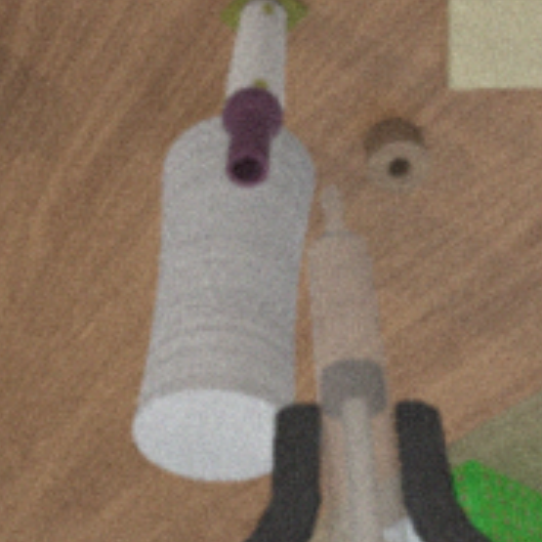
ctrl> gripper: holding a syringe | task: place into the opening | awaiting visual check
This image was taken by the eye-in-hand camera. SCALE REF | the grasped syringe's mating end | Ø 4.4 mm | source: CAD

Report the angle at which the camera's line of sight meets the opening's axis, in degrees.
33°
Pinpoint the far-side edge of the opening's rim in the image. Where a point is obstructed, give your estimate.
(247, 182)
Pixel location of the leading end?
(331, 190)
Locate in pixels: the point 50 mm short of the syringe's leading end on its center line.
(353, 389)
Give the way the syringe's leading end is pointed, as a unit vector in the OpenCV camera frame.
[-0.06, -0.86, 0.50]
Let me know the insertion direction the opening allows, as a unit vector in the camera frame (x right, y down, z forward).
[-0.03, -0.80, 0.60]
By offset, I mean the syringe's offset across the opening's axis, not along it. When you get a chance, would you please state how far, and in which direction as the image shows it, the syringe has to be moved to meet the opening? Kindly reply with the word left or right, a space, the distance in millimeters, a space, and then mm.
left 18 mm
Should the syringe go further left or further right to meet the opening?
left
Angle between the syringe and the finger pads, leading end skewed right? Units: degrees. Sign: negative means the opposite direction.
-3
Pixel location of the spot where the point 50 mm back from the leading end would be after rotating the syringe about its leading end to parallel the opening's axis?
(345, 369)
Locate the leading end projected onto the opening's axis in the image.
(247, 171)
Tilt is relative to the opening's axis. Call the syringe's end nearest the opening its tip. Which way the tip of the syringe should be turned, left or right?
It should be turned to the right.
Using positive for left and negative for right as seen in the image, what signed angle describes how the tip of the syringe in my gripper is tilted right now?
2°
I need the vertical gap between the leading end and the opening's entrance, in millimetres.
1 mm
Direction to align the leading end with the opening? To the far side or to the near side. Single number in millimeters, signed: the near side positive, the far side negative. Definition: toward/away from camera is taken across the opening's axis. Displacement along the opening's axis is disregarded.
5
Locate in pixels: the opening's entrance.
(247, 169)
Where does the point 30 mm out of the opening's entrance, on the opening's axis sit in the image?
(238, 262)
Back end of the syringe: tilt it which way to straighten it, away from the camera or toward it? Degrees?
Toward the camera, 7°
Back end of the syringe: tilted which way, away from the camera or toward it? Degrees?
Away from the camera, 7°
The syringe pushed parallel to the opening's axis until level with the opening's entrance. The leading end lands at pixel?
(331, 189)
